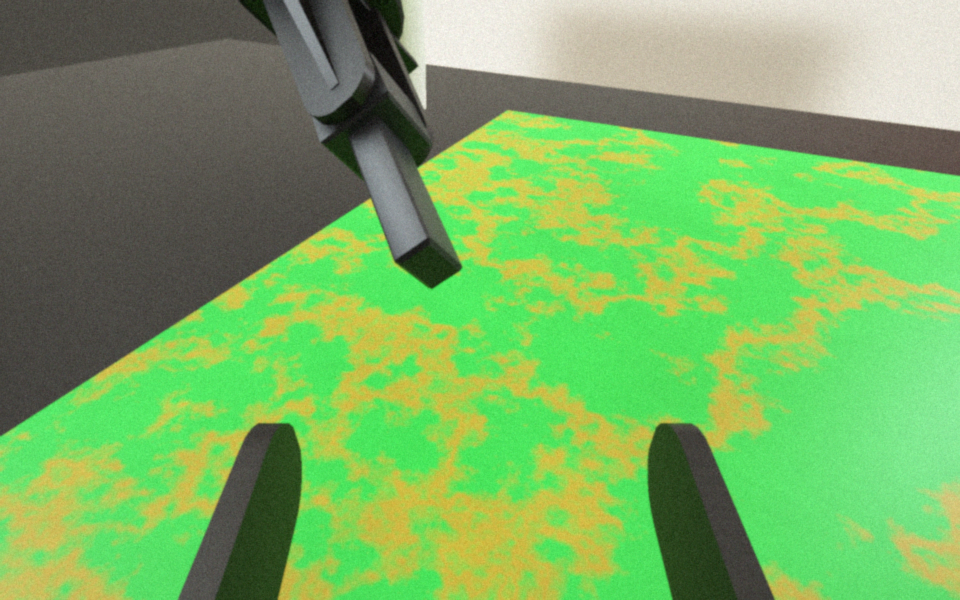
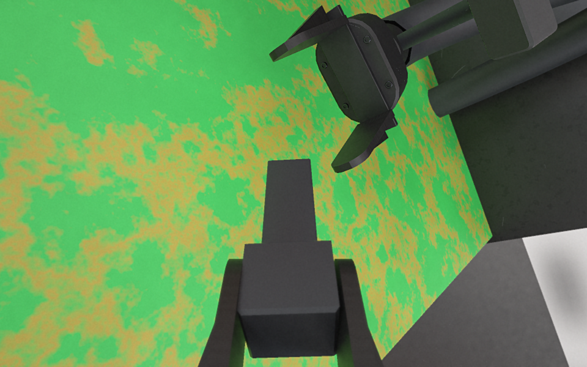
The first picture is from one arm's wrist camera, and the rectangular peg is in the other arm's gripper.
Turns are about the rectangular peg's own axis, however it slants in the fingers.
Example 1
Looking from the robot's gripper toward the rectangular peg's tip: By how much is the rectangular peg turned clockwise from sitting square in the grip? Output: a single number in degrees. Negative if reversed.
-3.5

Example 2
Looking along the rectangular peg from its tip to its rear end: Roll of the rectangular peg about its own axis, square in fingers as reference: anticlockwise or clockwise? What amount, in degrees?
Clockwise, 3.5 degrees

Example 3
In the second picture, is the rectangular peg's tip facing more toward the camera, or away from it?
Away
